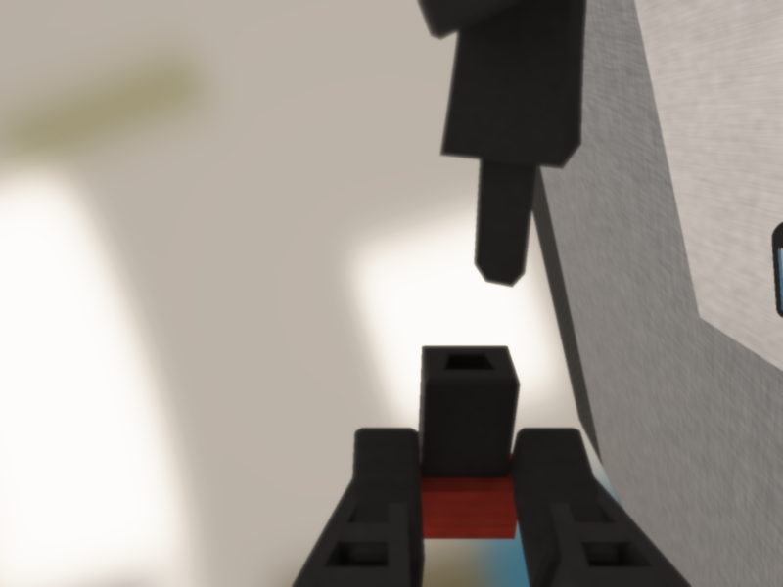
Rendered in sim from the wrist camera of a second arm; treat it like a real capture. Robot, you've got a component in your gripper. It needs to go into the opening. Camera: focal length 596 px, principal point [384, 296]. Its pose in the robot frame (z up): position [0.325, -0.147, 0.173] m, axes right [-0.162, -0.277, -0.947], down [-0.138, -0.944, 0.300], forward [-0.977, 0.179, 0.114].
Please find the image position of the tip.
[500, 282]

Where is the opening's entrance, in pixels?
[468, 361]

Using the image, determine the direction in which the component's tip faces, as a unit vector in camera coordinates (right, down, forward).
[0.02, 0.88, 0.48]

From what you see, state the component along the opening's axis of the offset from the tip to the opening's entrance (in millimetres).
11.4 mm

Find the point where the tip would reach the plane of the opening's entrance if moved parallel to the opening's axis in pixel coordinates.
[490, 374]

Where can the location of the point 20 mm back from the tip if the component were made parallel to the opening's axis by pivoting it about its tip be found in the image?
[523, 71]

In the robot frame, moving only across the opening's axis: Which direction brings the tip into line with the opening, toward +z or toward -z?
+z

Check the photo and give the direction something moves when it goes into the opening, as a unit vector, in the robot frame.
[-0.59, -0.74, 0.32]

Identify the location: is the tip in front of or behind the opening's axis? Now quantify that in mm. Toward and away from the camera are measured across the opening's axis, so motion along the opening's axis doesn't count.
in front, 2.0 mm

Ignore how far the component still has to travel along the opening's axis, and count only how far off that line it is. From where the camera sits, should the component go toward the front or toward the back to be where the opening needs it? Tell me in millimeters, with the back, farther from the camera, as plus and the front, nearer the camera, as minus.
+2.0 mm

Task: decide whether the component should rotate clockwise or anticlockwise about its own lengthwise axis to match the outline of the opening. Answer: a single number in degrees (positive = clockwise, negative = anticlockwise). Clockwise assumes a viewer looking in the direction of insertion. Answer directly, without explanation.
-26

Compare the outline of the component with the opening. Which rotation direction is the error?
Clockwise

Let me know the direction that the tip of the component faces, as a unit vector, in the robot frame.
[-0.59, -0.75, 0.30]

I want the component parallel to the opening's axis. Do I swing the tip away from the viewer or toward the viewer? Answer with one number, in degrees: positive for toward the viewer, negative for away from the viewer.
0

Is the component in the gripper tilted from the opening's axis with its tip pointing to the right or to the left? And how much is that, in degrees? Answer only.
right, 1°

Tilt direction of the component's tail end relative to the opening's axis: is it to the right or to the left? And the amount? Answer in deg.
left, 1°

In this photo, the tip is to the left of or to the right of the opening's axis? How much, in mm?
right, 2.6 mm

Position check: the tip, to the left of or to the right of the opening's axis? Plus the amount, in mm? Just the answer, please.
right, 2.6 mm

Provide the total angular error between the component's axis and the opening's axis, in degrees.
1°
